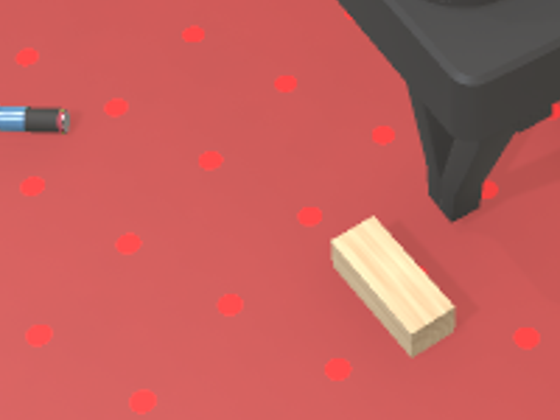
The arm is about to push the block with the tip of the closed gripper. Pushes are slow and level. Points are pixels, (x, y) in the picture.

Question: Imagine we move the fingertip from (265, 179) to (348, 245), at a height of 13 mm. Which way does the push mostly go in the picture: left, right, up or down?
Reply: right

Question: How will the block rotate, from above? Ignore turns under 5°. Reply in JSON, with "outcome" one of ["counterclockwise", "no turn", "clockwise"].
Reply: {"outcome": "no turn"}
